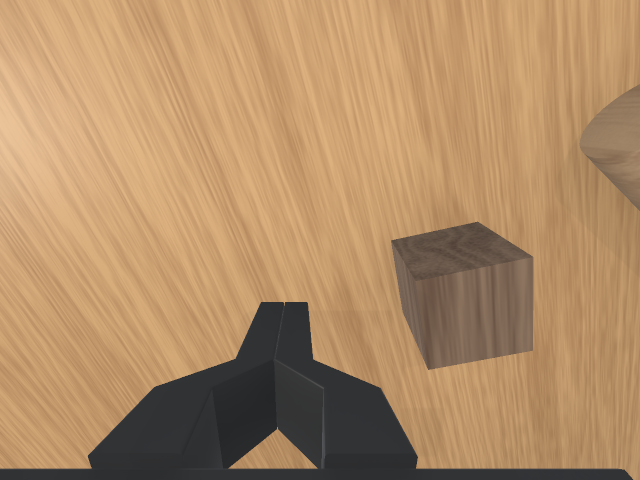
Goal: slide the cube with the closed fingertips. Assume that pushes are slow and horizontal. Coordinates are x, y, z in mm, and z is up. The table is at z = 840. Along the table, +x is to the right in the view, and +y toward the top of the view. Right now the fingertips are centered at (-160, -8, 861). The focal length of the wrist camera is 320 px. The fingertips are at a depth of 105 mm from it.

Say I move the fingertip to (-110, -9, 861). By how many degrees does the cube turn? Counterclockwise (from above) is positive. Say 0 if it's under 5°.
13
